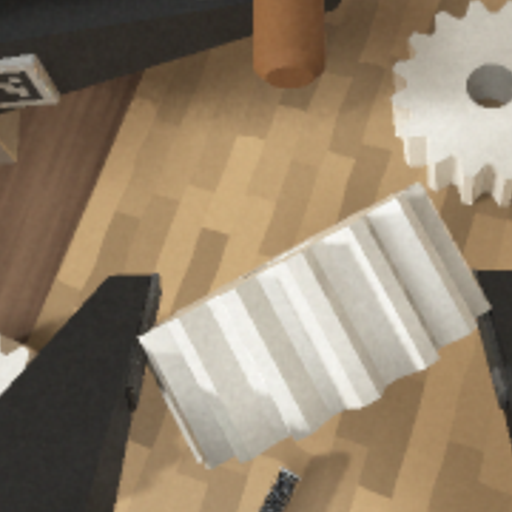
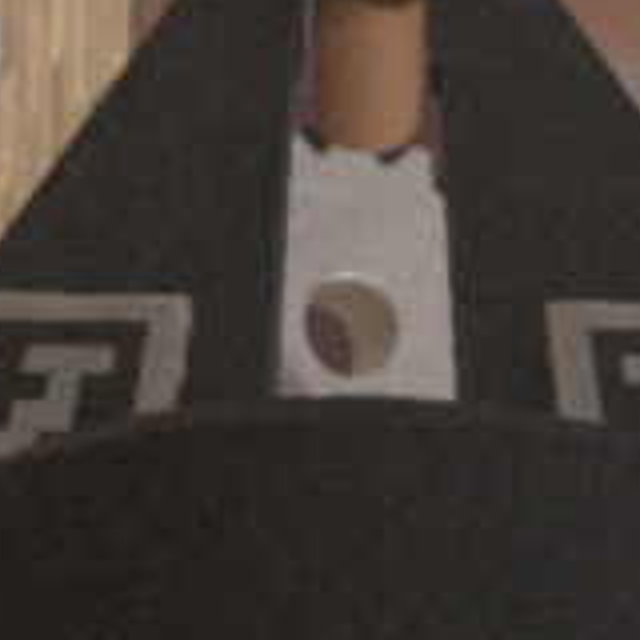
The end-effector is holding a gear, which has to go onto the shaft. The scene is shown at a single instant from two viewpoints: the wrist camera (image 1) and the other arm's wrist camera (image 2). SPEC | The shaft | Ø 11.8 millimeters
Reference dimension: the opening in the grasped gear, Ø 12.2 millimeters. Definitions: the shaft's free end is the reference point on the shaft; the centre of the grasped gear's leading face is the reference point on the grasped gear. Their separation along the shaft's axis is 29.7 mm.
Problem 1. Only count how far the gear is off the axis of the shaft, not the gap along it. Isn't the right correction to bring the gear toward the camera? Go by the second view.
No
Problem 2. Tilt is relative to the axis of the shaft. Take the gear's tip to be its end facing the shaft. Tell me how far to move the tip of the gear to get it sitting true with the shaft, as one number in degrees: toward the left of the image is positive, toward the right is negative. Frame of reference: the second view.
16°
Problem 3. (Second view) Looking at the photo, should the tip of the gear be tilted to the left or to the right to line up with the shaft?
To the left.
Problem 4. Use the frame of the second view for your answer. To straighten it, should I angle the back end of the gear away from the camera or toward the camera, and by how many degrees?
Toward the camera, 29 degrees
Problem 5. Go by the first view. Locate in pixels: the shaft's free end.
x=289, y=78
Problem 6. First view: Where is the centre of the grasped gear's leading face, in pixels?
x=278, y=259
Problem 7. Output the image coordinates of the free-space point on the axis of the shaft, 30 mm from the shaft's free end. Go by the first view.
x=291, y=257
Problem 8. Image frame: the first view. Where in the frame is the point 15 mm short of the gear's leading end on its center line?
x=326, y=347
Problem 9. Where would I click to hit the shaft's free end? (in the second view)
x=366, y=128
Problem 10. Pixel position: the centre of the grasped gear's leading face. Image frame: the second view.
x=351, y=324
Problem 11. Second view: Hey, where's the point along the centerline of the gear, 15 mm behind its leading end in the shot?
x=320, y=345
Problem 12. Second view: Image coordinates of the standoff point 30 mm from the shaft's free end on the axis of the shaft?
x=366, y=311
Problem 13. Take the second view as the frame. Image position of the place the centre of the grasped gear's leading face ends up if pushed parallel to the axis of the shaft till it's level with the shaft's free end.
x=350, y=141
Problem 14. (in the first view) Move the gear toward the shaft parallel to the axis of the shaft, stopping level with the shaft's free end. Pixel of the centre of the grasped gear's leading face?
x=277, y=83
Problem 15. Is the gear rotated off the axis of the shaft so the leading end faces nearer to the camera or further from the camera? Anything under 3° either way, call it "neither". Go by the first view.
Nearer
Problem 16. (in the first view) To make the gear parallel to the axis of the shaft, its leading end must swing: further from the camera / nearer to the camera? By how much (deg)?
17° further
